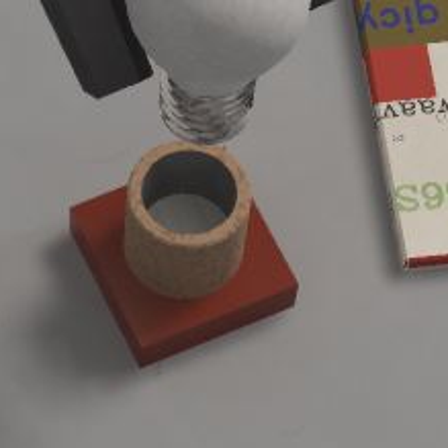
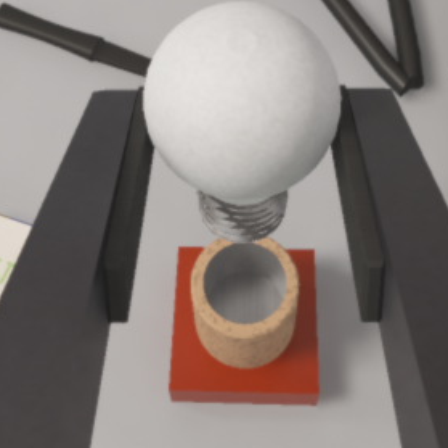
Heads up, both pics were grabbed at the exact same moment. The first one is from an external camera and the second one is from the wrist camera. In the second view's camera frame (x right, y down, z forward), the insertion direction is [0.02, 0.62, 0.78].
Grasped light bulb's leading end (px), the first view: [205, 106]
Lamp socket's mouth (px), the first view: [189, 192]
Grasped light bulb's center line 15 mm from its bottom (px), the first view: [211, 51]
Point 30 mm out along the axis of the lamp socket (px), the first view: [199, 90]
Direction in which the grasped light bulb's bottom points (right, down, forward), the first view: [0.01, 0.37, 0.93]
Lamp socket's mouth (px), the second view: [244, 282]
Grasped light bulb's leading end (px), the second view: [242, 203]
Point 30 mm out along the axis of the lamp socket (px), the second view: [244, 207]
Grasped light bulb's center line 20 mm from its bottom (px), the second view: [242, 138]
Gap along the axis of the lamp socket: 28.0 mm
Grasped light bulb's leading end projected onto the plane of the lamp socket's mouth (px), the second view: [243, 273]
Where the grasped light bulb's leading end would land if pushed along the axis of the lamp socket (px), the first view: [195, 199]

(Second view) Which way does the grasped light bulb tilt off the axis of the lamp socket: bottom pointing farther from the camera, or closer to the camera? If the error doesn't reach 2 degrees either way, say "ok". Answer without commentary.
ok

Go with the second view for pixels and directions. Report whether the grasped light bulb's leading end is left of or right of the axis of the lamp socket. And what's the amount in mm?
0.2 mm left

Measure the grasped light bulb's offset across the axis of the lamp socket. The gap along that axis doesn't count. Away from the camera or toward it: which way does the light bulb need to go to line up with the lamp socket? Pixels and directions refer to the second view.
toward
